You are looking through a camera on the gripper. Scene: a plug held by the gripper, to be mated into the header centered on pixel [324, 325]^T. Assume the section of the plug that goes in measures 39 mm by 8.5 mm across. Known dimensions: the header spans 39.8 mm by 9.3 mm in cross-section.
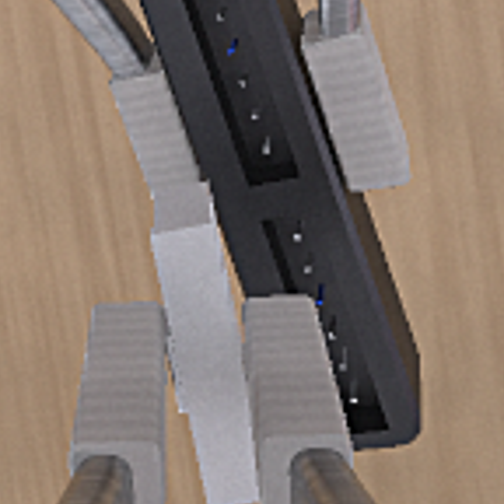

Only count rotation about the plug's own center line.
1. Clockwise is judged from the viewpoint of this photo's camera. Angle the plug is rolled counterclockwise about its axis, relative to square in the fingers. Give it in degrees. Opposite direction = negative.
9

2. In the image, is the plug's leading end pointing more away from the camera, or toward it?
Away
